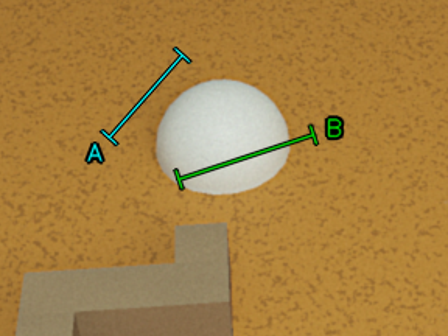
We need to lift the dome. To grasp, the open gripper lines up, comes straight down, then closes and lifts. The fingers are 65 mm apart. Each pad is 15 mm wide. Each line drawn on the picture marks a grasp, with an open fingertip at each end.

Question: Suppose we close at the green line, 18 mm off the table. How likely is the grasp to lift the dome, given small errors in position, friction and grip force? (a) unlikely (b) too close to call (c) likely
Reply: a
